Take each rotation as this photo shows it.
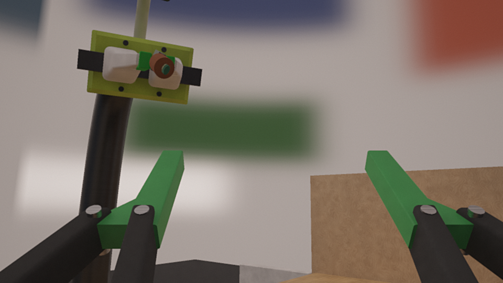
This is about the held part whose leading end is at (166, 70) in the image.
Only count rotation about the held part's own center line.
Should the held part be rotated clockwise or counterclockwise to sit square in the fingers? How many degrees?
counterclockwise, 18°
